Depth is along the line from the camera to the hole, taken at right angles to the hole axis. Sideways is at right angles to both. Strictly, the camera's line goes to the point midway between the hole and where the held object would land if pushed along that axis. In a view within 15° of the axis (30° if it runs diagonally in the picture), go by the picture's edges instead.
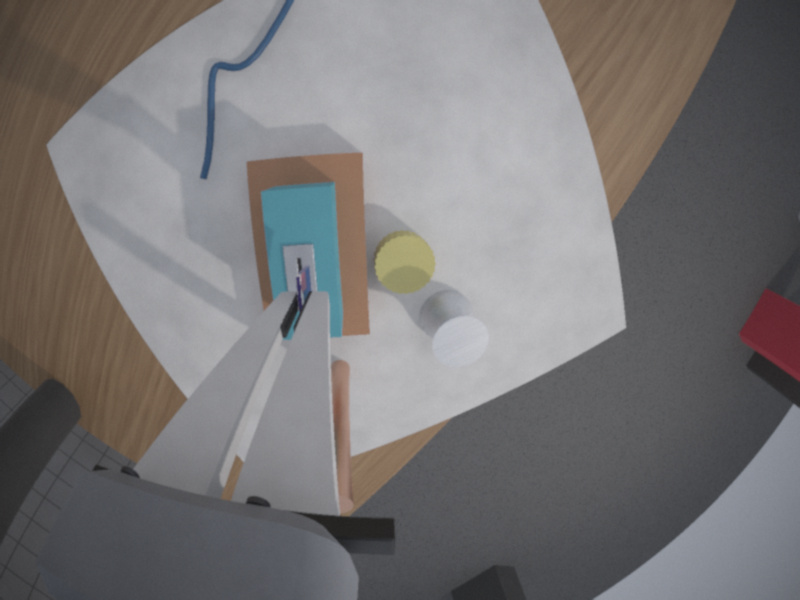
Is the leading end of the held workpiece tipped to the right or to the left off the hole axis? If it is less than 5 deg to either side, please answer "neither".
neither
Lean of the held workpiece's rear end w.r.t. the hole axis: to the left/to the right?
left
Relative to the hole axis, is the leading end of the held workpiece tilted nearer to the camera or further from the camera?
further
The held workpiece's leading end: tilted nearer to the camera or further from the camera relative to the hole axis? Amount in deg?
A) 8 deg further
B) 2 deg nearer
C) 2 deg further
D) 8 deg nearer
A
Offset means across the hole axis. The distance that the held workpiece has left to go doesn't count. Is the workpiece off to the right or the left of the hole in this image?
The right
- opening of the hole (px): (300, 279)
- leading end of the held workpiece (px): (309, 288)
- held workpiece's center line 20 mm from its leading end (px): (304, 297)
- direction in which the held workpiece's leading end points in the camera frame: [-0.13, -0.21, 0.97]
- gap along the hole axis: 15 mm
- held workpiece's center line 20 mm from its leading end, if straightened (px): (304, 303)
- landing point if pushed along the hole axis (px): (312, 279)
